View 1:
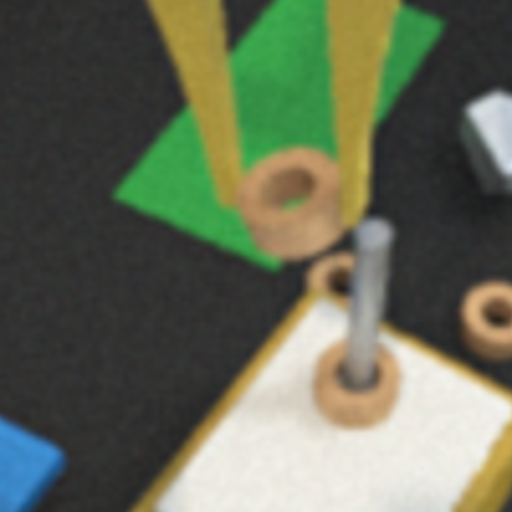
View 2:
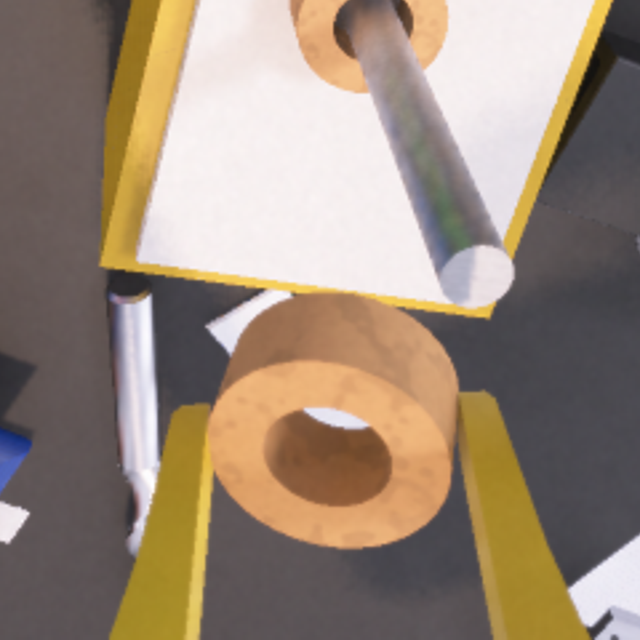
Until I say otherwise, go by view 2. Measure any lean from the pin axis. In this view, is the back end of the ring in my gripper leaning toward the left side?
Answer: Yes
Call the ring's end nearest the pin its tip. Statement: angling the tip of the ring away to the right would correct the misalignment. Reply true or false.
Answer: false
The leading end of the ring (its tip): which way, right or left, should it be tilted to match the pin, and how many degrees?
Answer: Left, 17°
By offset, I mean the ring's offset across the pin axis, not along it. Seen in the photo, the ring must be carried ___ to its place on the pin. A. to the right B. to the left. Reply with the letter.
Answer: A
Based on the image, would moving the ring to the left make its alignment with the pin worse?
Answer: Yes
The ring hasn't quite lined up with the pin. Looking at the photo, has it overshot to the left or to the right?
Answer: It has overshot to the left.
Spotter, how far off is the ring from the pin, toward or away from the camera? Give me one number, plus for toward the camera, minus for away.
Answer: -1.6 mm
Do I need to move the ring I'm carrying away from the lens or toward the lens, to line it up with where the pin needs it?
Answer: I need to move it toward the lens.
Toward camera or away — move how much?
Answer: 1.6 mm toward the camera.
